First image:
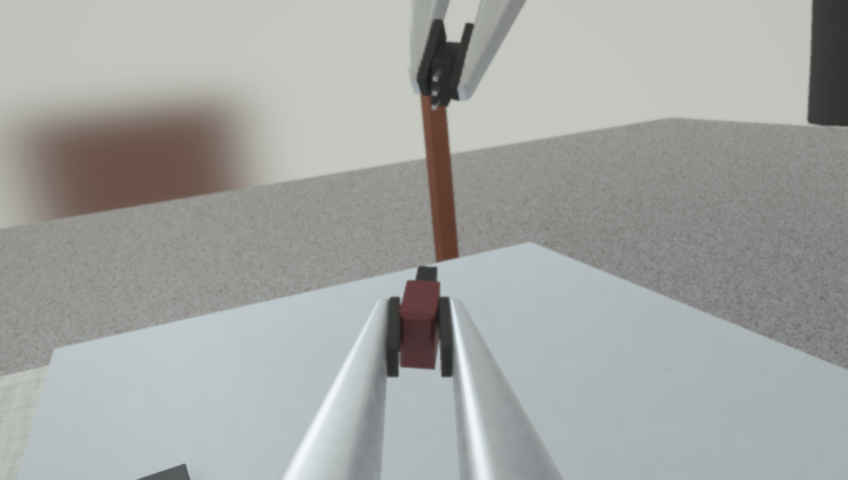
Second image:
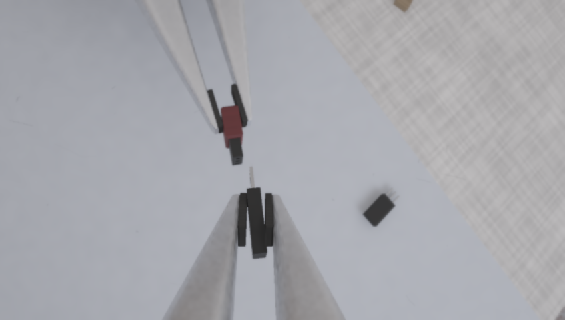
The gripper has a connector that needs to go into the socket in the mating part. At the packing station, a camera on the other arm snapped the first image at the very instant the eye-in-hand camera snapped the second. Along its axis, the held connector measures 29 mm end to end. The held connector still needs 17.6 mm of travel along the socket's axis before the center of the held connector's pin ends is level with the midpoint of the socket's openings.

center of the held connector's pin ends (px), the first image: (434, 93)
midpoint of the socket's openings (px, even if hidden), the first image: (428, 286)
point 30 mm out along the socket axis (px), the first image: (438, 231)
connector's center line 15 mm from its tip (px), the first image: (444, 76)
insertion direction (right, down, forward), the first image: [-0.11, 0.46, -0.88]
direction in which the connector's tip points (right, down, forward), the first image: [-0.19, 0.48, -0.85]
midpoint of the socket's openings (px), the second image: (237, 161)
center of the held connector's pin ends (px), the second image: (250, 170)
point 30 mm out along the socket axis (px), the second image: (249, 227)
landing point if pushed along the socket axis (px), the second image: (241, 122)
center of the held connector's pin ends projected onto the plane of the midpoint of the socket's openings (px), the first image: (427, 114)
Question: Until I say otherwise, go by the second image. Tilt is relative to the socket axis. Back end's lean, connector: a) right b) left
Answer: b
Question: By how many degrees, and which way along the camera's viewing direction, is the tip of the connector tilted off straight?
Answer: 3° away from the camera
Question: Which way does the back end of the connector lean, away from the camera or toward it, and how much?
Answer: Toward the camera, 3 degrees.
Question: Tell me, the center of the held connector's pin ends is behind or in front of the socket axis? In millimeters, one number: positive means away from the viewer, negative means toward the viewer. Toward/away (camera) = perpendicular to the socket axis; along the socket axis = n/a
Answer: -43.1
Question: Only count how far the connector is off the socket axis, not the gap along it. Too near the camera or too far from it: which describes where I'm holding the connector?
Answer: Too near the camera.
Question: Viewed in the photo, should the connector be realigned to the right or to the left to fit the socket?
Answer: Left
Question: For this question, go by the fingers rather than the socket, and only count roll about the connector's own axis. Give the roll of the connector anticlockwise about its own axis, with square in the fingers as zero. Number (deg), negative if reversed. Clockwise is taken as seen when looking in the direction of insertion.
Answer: -1
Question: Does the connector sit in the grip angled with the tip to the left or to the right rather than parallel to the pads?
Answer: left
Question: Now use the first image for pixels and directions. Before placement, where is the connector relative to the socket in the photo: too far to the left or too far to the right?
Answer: It's too far to the left.
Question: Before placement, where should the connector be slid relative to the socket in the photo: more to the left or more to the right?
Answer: It should be slid more to the right.
